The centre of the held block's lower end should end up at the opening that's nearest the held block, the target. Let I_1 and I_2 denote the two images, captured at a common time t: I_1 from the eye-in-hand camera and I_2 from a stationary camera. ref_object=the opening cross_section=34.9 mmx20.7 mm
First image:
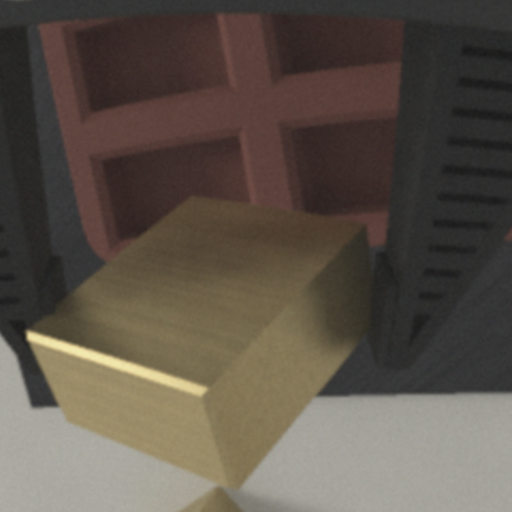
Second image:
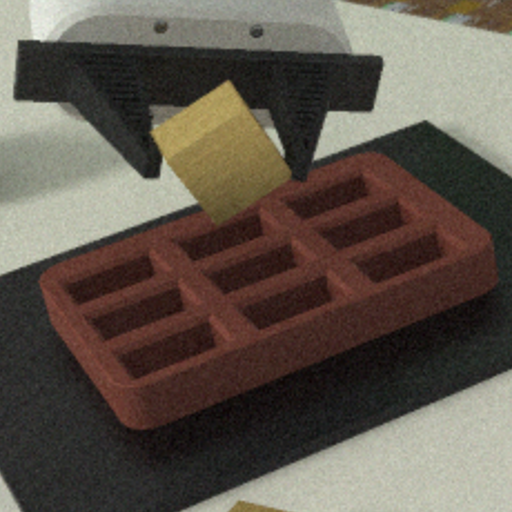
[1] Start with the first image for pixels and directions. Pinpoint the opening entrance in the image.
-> (375, 167)
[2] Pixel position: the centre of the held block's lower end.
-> (284, 252)
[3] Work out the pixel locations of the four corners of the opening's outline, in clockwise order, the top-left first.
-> (288, 129), (450, 113), (461, 209), (303, 220)
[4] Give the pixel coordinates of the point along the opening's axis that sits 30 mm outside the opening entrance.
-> (355, 187)
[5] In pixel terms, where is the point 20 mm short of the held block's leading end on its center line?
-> (209, 325)
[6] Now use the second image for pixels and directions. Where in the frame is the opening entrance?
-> (292, 298)
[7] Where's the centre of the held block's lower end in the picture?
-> (247, 186)
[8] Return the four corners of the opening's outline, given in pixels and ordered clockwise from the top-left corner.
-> (237, 304), (324, 270), (348, 292), (259, 327)
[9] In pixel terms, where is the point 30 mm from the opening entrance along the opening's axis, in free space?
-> (276, 225)
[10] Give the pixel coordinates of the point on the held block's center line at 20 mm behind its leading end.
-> (222, 153)
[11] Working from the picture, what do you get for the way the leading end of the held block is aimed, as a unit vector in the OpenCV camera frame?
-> [0.34, 0.55, 0.77]
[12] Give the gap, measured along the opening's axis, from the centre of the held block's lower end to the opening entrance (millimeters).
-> 51.2 mm
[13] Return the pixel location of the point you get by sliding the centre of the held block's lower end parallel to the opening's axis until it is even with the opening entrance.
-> (277, 313)
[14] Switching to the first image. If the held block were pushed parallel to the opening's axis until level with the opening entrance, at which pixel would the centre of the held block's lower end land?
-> (338, 198)
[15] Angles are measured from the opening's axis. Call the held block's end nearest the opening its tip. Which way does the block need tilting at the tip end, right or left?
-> Left
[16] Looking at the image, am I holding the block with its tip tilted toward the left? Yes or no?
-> No
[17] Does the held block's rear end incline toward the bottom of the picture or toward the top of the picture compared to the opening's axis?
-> down
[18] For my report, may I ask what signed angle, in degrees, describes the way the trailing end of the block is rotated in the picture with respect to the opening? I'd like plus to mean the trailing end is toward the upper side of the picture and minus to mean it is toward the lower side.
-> -20°
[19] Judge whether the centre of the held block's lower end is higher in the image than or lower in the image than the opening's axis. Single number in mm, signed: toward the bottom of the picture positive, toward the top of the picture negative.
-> +7.8
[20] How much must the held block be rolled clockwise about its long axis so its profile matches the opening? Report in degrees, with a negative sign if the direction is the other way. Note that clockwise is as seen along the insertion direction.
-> -7
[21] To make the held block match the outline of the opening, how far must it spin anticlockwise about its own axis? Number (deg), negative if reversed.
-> +7
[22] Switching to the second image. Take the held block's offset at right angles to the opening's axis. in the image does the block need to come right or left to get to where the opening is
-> right
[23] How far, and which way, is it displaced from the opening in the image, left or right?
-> 6.7 mm left
